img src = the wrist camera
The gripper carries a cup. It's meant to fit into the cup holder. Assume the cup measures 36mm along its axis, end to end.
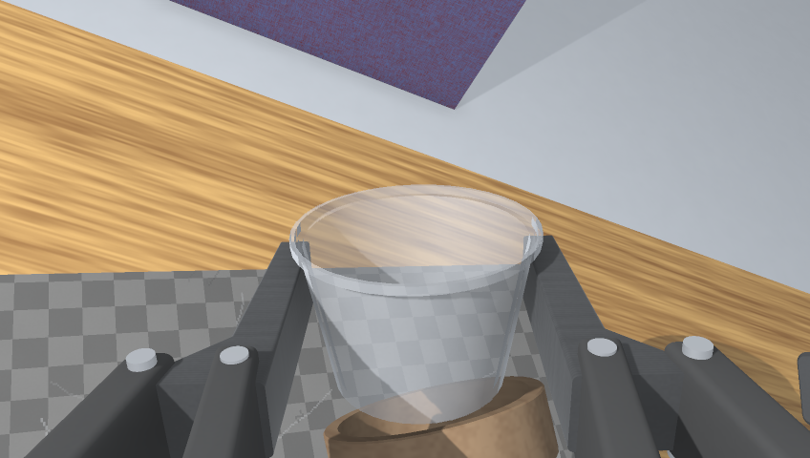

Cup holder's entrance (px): (432, 405)
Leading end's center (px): (419, 369)
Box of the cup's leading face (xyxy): [335, 326, 504, 423]
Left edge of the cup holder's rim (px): (337, 427)
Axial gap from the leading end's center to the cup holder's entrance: 10.6 mm
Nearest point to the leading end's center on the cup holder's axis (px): (423, 363)

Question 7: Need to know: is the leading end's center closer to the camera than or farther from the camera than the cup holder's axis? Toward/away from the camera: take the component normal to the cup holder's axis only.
Closer

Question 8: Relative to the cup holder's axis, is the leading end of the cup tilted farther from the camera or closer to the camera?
Farther

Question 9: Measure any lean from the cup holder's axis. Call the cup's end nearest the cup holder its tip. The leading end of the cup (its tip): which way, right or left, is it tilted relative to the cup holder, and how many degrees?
Left, 9°

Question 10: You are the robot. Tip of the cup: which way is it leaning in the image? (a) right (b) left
b
